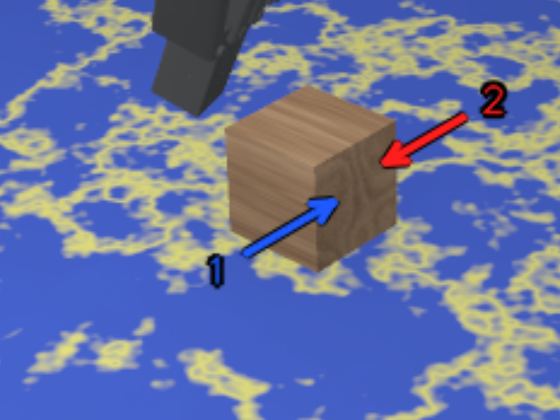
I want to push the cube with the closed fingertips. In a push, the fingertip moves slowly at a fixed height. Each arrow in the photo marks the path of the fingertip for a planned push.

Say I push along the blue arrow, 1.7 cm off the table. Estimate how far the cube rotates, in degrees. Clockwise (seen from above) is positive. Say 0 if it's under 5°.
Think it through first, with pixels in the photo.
The push goes from (246, 253) to (332, 202).
In the photo, it goes mostly right.
The center of mass is at (312, 176). Projected to the push's height, it's at (312, 186).
The push's line passes below the center of mass.
Pushing right, below the center of mass, turns it counterclockwise.
Answer: -56
